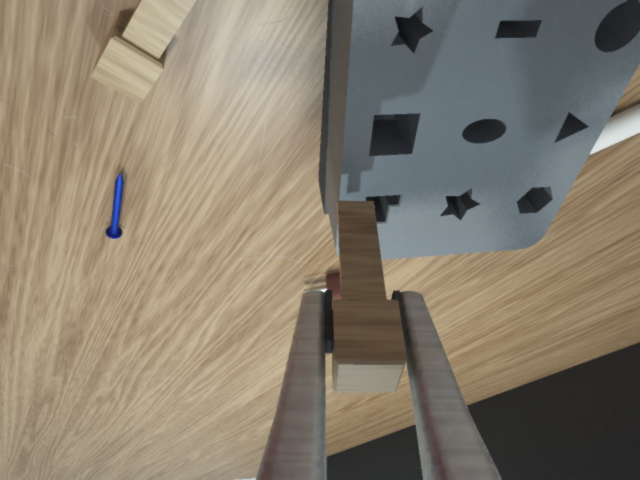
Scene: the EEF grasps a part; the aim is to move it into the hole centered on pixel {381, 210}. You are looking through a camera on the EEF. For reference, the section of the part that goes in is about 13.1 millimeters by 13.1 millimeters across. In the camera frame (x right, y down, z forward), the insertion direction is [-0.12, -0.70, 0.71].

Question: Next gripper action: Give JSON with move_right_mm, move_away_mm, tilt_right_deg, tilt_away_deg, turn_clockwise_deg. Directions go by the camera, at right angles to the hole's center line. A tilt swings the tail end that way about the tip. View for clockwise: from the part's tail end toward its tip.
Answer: {"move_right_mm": 10.5, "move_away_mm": 12.3, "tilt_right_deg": 7, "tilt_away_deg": 0, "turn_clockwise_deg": 1}
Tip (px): [354, 214]
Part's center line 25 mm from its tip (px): [358, 265]
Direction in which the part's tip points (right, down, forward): [0.00, -0.72, 0.69]
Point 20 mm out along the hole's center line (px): [393, 244]
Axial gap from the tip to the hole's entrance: 10.6 mm
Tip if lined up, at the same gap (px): [387, 227]
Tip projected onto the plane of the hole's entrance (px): [349, 196]
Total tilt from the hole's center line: 7°
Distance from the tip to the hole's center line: 16.2 mm
